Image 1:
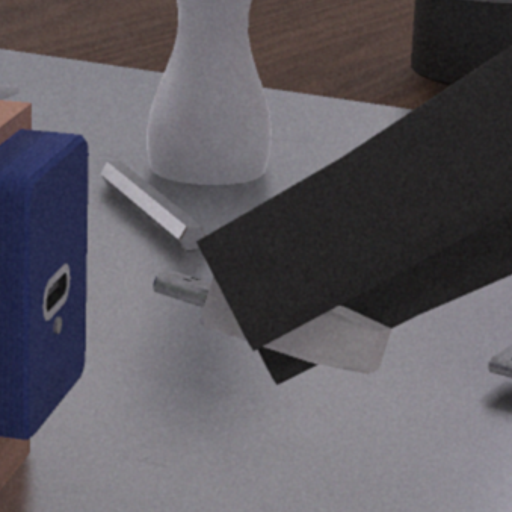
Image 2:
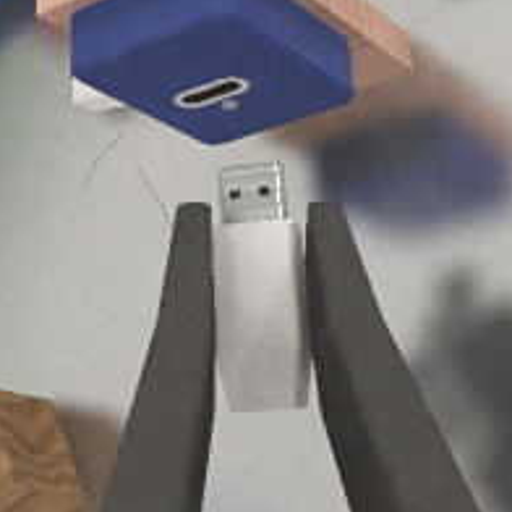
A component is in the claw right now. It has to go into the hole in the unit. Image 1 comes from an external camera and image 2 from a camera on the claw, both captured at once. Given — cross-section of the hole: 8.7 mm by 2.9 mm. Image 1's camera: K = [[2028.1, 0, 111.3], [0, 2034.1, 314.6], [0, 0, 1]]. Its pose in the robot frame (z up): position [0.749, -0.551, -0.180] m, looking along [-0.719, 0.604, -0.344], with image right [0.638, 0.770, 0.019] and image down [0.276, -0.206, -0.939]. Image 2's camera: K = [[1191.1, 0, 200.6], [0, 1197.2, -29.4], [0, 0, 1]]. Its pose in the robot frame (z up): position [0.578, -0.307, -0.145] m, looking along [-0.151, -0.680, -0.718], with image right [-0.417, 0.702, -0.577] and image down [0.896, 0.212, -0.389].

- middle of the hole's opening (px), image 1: [56, 291]
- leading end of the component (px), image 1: [163, 281]
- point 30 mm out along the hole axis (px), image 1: [301, 319]
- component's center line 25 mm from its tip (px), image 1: [357, 343]
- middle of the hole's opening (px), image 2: [211, 92]
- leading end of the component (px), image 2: [250, 166]
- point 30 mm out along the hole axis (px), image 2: [226, 328]
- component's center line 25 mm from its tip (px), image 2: [267, 384]
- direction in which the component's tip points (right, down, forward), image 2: [-0.06, -0.94, 0.33]
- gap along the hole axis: 11.8 mm
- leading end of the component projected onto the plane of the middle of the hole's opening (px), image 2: [243, 77]
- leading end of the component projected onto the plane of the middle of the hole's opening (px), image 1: [69, 270]

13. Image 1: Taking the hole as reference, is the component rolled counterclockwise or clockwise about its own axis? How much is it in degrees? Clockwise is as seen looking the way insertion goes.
clockwise, 16 degrees

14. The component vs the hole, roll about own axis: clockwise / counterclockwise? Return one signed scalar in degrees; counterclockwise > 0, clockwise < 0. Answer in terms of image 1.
-16

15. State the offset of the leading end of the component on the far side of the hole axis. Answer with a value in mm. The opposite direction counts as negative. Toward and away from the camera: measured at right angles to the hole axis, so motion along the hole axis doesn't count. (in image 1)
4.9

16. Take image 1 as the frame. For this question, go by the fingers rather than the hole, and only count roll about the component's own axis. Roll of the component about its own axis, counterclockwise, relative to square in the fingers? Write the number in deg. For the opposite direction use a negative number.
19

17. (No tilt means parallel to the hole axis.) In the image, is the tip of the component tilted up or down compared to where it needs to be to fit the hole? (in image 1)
up

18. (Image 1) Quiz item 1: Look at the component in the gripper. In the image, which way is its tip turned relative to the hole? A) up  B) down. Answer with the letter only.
A

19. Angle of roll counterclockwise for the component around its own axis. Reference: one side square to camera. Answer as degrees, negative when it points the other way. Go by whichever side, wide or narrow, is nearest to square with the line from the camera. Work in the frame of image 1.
7

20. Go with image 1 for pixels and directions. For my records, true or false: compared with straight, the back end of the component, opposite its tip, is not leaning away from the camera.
True

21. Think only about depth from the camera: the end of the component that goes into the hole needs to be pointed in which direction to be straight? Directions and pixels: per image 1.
Toward the camera

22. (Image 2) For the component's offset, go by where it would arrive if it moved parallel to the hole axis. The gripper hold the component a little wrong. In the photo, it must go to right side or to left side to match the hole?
Left side
